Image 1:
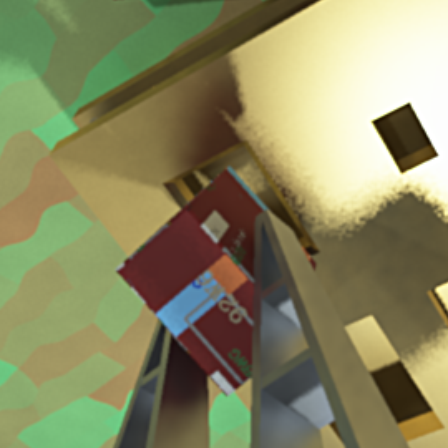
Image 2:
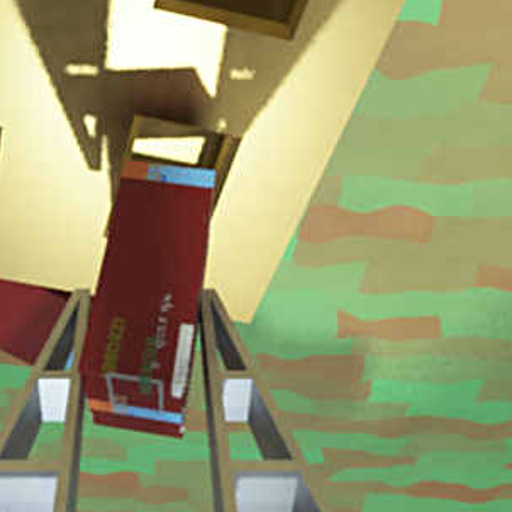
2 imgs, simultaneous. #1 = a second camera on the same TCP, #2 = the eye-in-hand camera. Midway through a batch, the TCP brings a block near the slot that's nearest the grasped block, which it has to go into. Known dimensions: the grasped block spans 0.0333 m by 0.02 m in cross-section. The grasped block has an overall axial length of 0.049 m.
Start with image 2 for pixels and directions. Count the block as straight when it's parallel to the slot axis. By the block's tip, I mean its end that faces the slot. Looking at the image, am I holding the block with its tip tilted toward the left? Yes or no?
No
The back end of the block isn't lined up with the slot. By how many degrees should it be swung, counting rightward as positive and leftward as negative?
+8°
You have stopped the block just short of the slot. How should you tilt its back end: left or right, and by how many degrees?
Right, 8°
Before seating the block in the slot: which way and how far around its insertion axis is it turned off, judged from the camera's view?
counterclockwise 13°
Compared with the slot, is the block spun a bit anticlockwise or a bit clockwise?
anticlockwise
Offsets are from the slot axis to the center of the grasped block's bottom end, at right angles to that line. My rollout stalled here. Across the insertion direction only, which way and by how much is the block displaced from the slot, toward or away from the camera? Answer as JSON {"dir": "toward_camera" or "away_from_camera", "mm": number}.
{"dir": "toward_camera", "mm": 1.5}
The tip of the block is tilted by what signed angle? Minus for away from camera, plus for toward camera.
+17°
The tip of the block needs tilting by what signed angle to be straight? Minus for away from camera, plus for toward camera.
-17°
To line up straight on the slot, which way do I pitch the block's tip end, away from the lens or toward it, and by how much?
Away from the lens, 17°
